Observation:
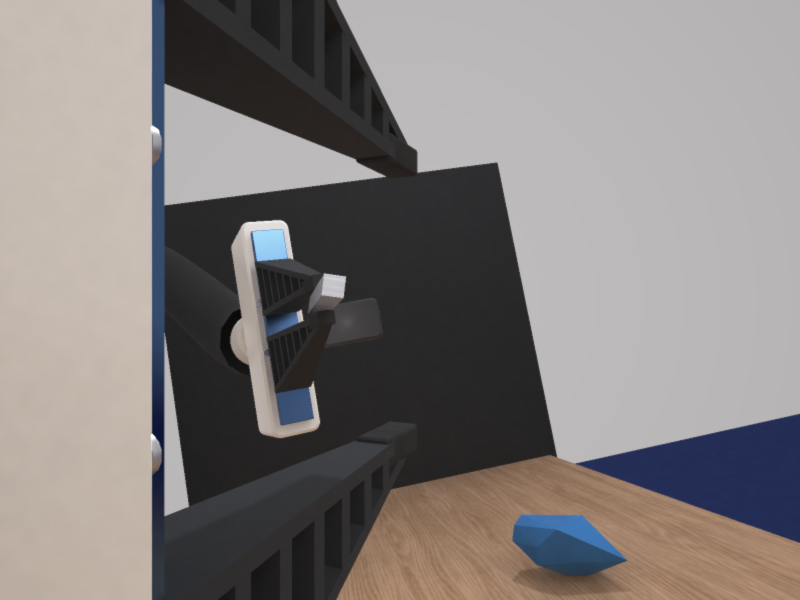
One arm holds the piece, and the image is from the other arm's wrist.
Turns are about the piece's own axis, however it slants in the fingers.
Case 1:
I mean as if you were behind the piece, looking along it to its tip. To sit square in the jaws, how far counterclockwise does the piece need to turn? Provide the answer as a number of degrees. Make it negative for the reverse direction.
-16.3
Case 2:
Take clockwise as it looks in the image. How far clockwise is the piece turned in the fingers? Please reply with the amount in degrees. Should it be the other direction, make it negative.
16.3
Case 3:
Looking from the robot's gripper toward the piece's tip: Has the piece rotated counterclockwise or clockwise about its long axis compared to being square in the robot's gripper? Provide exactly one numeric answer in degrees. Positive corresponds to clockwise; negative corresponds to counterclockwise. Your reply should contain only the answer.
-16.3
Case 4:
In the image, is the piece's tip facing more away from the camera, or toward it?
toward
